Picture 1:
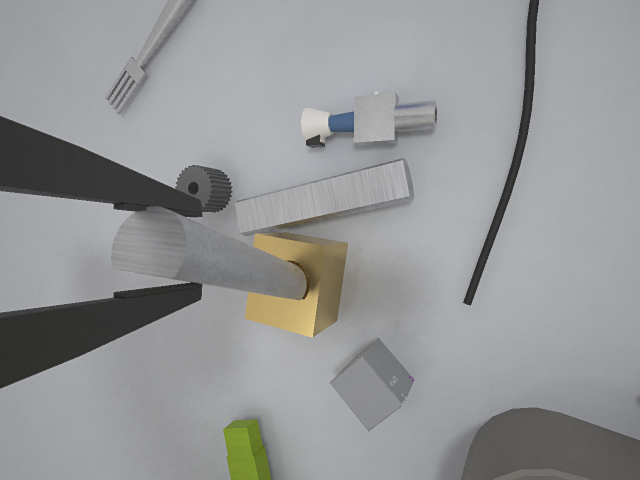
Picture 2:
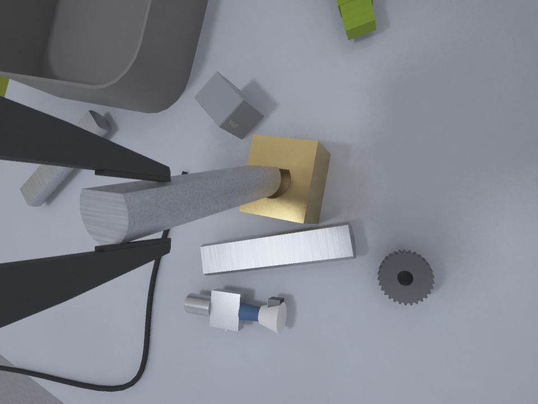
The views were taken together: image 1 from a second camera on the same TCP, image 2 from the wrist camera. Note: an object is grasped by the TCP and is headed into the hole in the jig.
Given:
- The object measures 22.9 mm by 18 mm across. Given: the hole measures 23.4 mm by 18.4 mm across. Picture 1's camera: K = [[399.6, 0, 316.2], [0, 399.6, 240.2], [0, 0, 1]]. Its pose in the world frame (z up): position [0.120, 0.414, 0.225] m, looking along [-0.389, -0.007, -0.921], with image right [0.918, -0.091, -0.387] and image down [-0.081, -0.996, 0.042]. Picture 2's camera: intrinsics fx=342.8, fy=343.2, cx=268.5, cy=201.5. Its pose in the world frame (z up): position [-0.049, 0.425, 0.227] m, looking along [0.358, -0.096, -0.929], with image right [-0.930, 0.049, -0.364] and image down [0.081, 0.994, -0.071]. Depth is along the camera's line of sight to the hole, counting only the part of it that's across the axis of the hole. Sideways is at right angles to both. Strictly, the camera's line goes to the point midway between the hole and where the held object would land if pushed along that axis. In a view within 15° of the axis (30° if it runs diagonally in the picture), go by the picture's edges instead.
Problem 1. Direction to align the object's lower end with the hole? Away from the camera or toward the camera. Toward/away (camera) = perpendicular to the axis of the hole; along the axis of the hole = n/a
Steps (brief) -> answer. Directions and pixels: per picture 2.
Picture 2: leading end at [263, 177], hole at [271, 178]
Picture 1: leading end at [284, 284], hole at [289, 283]
Let g be the gap along the axis, d the offset away from picture 2's camera, and s the offset downward in picture 2
s ≈ 1.0 mm
In picture 2 it looks 4.8 mm out along the axis: 0.38 g + 0.92 d - 0.01 s = 4.8
In picture 1 it looks 2.3 mm out along the axis: 0.47 g - 0.7 d - 0.54 s = 2.3
Solving: g = 8.6 mm, d = 1.7 mm
=> Toward
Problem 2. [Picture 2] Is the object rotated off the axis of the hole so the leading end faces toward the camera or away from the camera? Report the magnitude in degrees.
Toward, 2°
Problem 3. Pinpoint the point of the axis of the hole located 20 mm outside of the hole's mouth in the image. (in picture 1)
[270, 288]
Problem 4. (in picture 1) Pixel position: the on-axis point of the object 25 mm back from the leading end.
[265, 279]
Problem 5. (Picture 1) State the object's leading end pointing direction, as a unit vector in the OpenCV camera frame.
[0.27, 0.20, 0.94]
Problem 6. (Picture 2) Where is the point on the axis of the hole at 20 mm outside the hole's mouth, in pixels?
[258, 173]
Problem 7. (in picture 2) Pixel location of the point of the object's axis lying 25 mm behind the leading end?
[239, 182]
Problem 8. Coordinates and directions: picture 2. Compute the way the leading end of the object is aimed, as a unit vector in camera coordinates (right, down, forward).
[0.47, -0.17, 0.87]
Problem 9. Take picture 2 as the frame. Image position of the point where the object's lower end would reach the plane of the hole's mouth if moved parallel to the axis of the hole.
[268, 179]
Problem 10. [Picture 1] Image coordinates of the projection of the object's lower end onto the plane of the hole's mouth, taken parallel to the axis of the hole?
[292, 282]
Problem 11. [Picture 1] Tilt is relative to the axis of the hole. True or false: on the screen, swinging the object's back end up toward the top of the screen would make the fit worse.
True
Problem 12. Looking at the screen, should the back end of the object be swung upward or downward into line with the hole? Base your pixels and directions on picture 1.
downward
